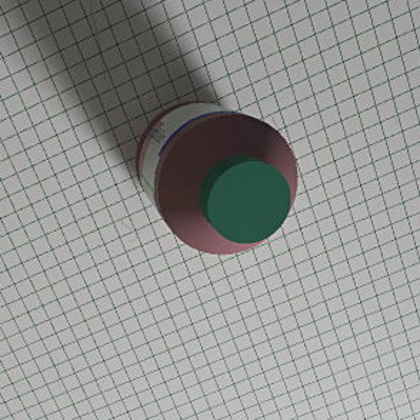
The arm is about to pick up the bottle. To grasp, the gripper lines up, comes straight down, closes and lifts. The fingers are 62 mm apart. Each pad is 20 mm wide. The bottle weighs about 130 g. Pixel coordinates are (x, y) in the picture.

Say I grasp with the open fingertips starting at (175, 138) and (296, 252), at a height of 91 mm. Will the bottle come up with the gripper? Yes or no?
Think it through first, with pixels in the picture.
Way in: clear.
The fingers overlap it by 14 mm from their tips.
Width at the pads: 27 mm
Once gripped, the pads press on it head-on.
Weight: about 130 g
Center of mass: (211, 174), 1 mm horizontally from the middle of where it's gripped
The pads can hold that.
Answer: Yes
